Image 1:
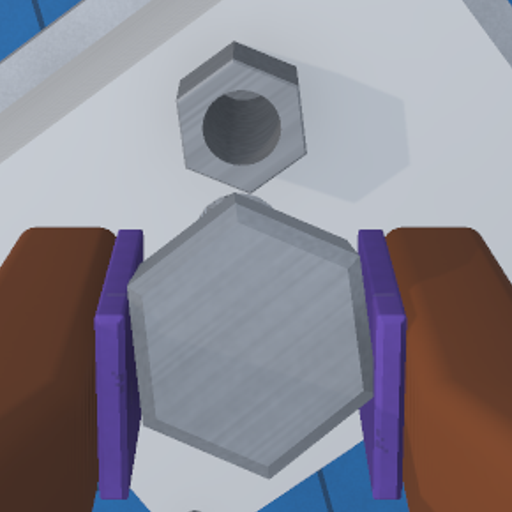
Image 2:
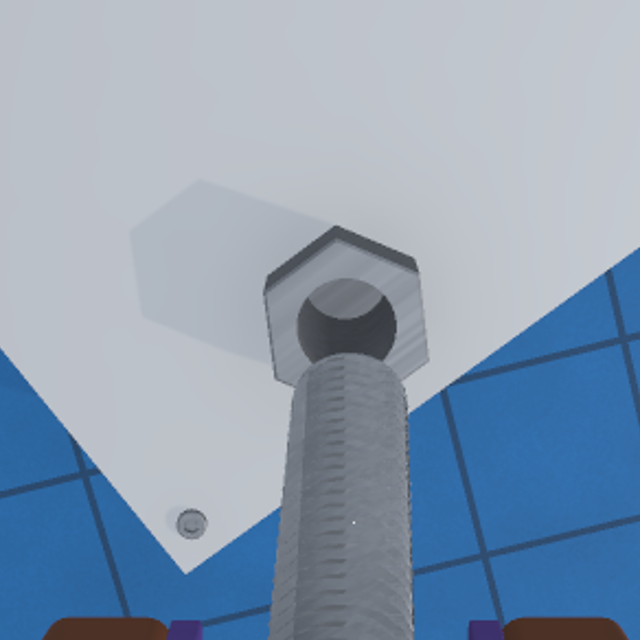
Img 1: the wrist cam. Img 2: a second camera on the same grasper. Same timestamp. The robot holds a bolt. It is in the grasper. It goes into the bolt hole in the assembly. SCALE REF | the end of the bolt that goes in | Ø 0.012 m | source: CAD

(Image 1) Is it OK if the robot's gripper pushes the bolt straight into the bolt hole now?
No. Tilt the bolt's back end 16.4° farther from the camera, pivoting on its tip. Shift the bolt 1.2 mm closer to the camera. Then slide it straight in.
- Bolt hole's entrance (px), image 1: (241, 128)
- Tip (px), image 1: (239, 237)
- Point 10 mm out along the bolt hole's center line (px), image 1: (241, 148)
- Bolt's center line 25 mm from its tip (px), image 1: (243, 267)
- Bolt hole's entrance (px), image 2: (346, 327)
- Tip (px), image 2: (349, 400)
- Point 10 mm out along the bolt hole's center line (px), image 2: (347, 344)
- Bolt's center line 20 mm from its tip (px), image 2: (346, 516)
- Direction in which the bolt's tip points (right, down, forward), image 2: [0.03, -0.46, 0.89]
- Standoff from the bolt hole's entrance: 40.8 mm
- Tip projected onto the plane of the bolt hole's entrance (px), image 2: (346, 318)
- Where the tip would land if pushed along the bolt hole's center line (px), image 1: (241, 135)
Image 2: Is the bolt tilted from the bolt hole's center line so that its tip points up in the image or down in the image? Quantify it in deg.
16.4° up
